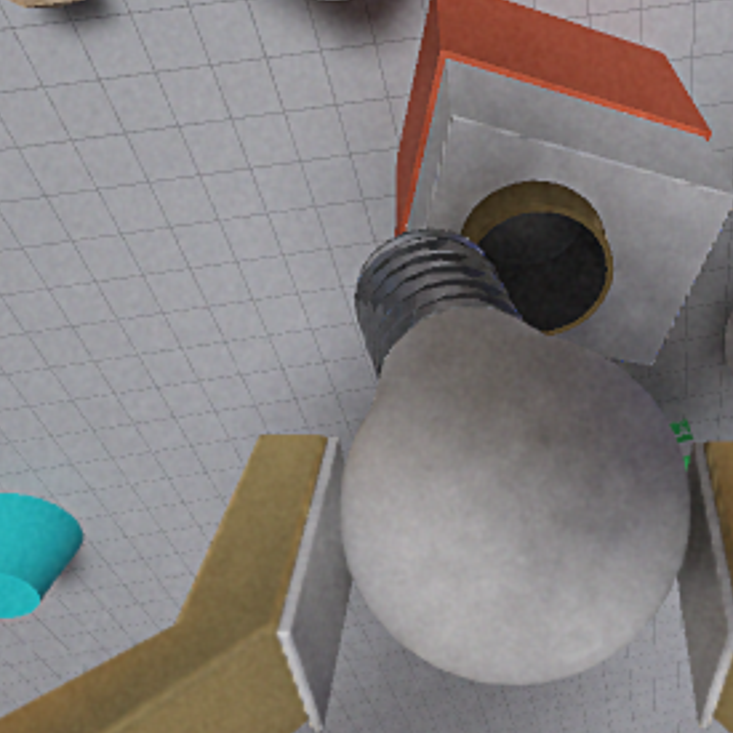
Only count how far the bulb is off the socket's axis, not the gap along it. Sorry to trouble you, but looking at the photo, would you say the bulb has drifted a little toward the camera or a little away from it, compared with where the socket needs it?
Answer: toward
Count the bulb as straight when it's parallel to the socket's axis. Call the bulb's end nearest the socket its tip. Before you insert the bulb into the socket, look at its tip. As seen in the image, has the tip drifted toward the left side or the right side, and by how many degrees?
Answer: The left side, 12 degrees
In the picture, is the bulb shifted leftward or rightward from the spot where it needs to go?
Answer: It's shifted leftward.
